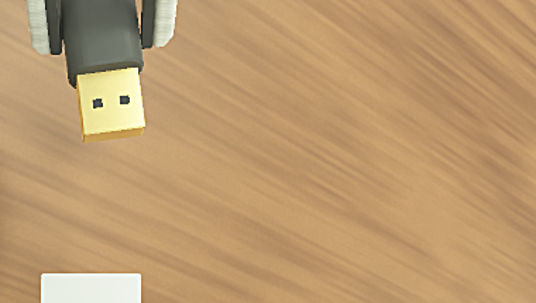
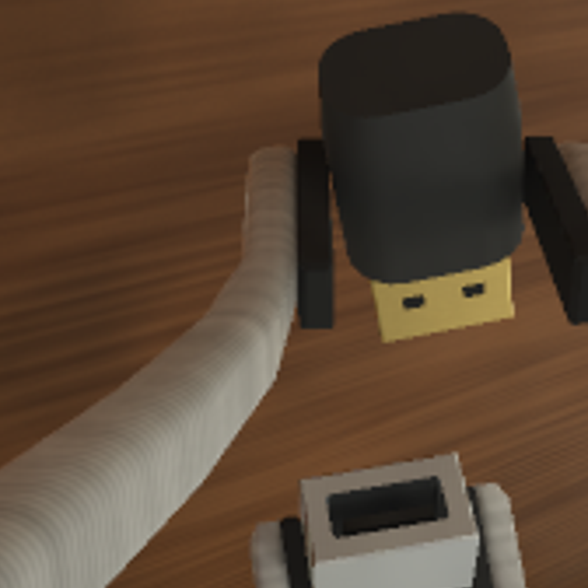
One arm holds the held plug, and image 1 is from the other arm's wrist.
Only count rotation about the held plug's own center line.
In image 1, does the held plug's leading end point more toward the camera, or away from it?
toward
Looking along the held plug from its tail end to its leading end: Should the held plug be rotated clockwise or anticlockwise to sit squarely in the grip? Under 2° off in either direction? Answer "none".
clockwise
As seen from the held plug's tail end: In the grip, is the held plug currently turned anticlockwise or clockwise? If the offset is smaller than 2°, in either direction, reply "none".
anticlockwise
